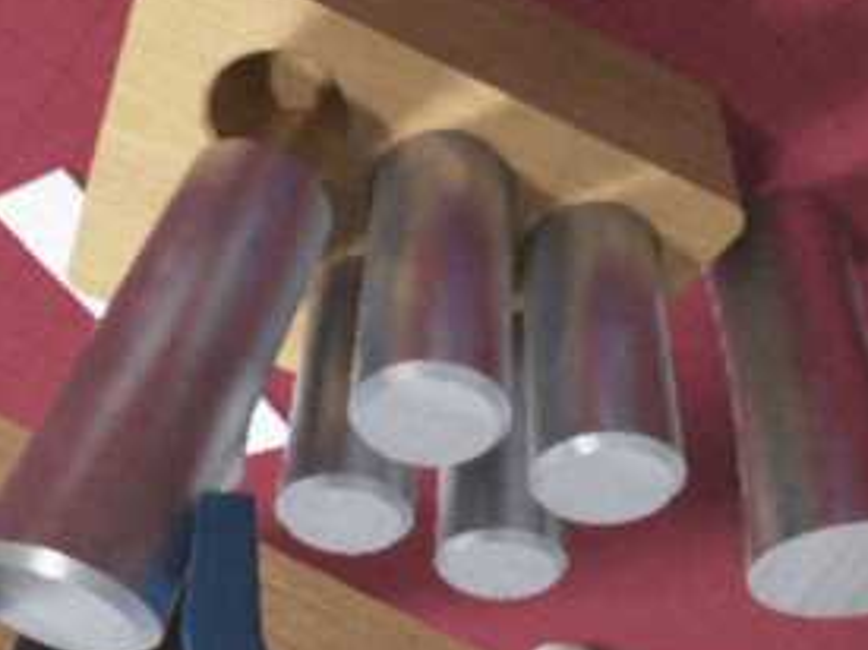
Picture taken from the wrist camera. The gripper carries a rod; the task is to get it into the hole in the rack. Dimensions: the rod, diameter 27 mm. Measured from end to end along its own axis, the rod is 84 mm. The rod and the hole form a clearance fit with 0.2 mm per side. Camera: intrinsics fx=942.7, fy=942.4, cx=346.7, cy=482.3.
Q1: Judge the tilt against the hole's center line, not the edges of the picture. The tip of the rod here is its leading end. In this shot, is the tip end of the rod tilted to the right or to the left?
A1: It's tilted to the right.
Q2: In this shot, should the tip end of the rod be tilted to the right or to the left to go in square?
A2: It should be tilted to the left.
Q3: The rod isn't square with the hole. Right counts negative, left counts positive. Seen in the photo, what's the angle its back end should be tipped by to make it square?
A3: -10°
